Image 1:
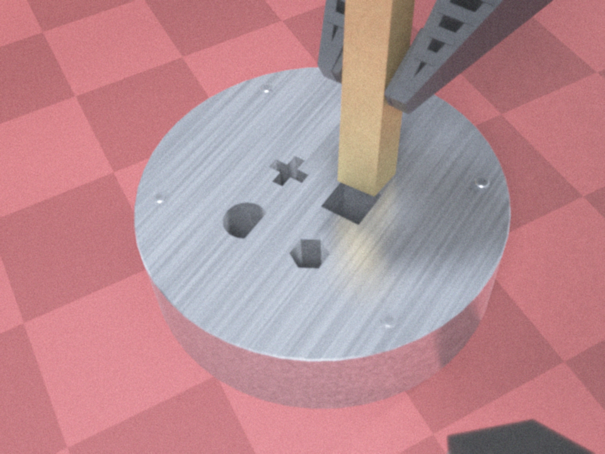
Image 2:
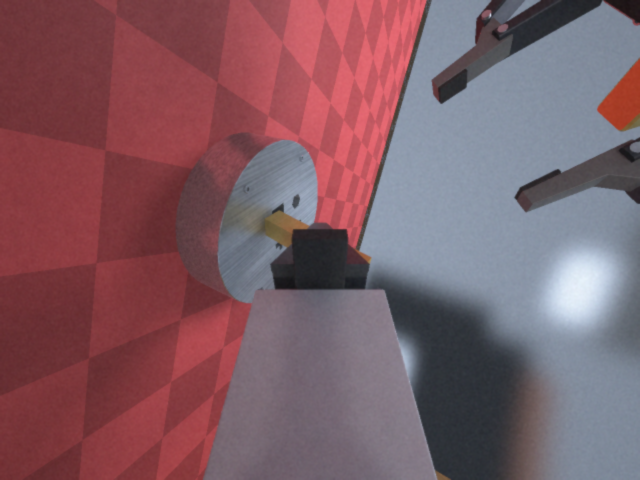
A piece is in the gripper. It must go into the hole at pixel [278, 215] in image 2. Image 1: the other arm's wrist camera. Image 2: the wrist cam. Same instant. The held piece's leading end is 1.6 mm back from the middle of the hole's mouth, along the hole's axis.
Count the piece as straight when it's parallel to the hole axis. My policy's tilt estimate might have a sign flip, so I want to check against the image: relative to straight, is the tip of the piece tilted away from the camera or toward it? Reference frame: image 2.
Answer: The tip is tilted away from the camera.
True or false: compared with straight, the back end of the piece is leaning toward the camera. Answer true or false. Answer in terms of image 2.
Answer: true
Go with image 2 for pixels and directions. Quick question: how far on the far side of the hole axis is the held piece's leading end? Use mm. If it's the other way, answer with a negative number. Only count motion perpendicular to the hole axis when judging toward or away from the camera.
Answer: -7.0
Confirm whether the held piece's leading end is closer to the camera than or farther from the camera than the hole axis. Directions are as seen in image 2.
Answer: closer
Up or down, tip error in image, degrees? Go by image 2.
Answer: Up 8°
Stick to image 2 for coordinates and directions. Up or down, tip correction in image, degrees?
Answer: Down 8°
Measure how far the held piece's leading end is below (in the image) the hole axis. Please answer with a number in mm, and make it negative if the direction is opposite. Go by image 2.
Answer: +5.8
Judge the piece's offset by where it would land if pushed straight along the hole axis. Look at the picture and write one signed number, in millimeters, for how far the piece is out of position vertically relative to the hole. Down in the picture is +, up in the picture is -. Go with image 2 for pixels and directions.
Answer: +5.8 mm
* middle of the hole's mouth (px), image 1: (351, 200)
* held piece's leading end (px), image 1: (366, 177)
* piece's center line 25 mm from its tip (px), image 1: (372, 106)
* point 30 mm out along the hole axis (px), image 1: (352, 128)
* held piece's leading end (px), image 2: (272, 222)
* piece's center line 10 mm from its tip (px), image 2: (284, 229)
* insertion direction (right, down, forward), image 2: [-0.89, -0.29, 0.34]
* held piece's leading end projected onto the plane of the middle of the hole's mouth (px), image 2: (270, 222)
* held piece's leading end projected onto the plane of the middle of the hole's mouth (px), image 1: (366, 180)
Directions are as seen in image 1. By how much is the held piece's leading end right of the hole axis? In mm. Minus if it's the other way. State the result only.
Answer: +4.3
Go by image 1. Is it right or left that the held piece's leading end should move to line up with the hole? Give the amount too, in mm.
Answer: 4.3 mm left
